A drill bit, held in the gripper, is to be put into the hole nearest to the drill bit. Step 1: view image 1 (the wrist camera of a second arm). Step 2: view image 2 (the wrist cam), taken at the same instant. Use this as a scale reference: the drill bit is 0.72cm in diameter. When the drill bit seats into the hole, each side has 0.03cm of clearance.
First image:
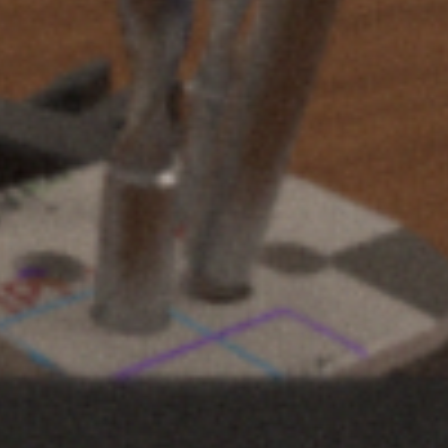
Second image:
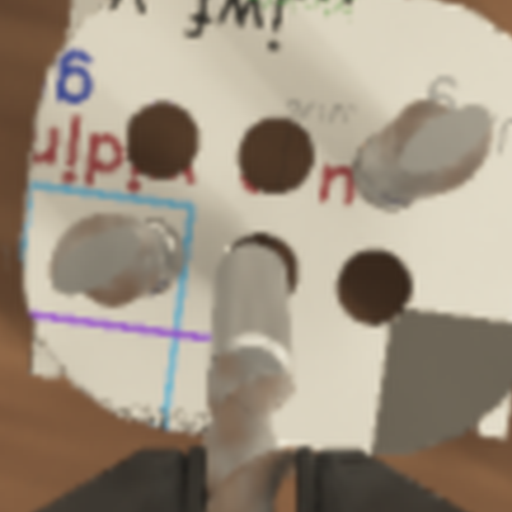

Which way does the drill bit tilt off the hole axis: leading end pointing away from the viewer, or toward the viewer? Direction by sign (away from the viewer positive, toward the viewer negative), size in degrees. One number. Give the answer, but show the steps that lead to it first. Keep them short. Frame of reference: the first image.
If it were straight, the drill bit would be seen about 65° from end-on
It's seen about 59° from end-on
Its rear end leans 65 - 59 = 6° toward the viewer, so its leading end points away from the viewer
Final answer: 6

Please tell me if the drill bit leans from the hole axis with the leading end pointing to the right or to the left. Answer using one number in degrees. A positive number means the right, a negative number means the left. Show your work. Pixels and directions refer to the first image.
Leading end at [215, 266]
20 mm back along its center line: [272, 88]
If it were straight, that would be at [233, 70]
The difference has a component of 40.4 px to the right
At about 10.71 px/mm, that's 40.4 / 10.71 = 3.8 mm
Its rear end leans asin(3.8 / 20) = 11° that way, so its leading end points to the left
Final answer: -11

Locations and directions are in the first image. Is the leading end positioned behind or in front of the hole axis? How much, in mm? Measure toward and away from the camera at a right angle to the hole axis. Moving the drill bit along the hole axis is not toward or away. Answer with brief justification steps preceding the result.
Leading end at [215, 266], hole at [213, 285]
Gap along the axis ≈ 2.5 mm
Pushed straight in, it lands at [213, 290]
Its miss has a component of 5.2 px toward the viewer
Scale that way ≈ 4.6 px/mm
Offset = 5.2 / 4.6 = 1.1 mm
Final answer: 1.1 mm in front
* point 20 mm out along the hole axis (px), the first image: [231, 91]
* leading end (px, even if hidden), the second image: [251, 278]
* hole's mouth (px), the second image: [260, 272]
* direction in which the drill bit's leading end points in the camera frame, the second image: [0.00, -0.34, 0.94]
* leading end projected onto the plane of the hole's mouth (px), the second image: [251, 278]
